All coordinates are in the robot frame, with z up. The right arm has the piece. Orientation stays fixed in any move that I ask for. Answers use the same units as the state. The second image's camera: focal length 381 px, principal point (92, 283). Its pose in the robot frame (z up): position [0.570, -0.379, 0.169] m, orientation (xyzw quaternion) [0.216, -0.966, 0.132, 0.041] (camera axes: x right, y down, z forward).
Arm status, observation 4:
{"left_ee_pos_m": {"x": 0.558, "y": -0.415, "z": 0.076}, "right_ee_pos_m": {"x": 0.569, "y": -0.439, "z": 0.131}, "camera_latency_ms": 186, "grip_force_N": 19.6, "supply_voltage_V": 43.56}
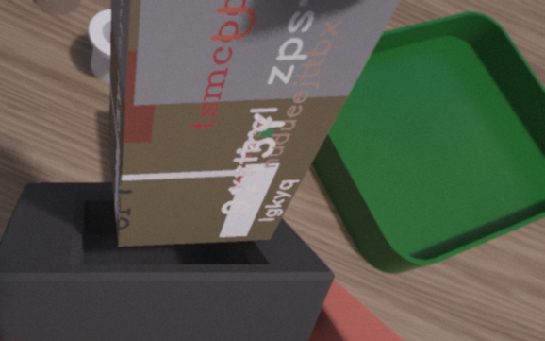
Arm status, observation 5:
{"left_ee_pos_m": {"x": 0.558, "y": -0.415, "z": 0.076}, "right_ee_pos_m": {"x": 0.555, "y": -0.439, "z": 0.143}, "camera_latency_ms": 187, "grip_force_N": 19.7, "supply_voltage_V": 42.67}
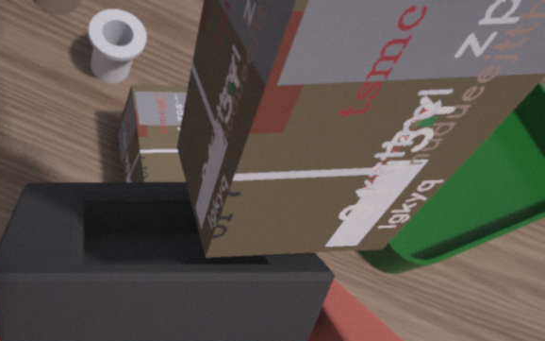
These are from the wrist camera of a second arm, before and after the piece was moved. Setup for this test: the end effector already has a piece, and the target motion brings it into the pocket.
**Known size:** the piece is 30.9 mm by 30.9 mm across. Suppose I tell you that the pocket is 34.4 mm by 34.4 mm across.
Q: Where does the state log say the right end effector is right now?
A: {"x": 0.555, "y": -0.439, "z": 0.143}
